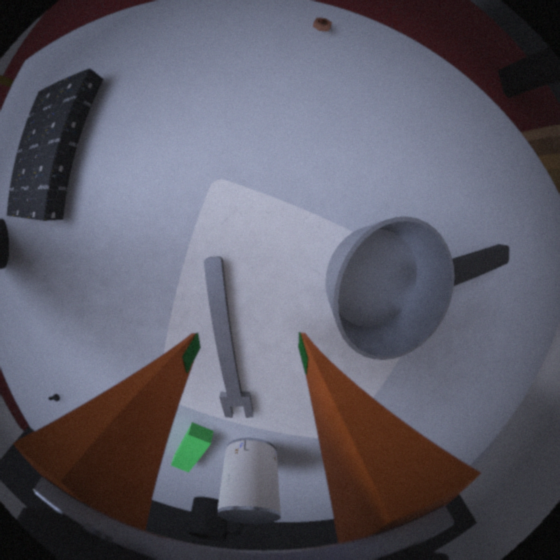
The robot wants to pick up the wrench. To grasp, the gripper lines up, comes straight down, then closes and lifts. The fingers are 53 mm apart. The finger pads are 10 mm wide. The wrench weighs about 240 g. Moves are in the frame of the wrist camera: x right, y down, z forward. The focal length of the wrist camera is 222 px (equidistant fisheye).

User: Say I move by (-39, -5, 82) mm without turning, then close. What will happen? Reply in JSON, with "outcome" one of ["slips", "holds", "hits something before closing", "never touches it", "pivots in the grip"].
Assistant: {"outcome": "holds"}
